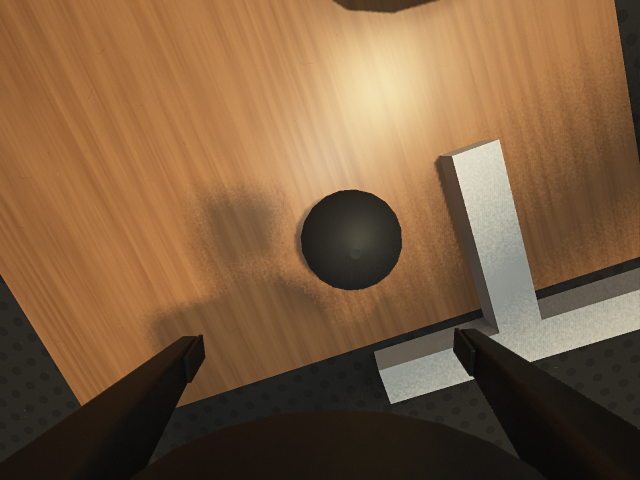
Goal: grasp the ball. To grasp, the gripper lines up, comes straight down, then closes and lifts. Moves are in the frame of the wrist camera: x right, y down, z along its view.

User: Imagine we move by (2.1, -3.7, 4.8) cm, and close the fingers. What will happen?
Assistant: It's held firmly, and lifts cleanly.

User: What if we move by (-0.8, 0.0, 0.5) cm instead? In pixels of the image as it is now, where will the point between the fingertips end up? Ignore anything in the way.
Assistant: (305, 339)

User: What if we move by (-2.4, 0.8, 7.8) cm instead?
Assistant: (282, 316)

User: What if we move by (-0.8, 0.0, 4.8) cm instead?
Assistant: (309, 314)

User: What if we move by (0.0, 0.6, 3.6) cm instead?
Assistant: (326, 332)

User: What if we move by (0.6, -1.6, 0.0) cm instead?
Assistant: (344, 295)

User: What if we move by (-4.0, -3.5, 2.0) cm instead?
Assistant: (228, 241)

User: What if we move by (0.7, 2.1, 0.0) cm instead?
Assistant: (348, 402)
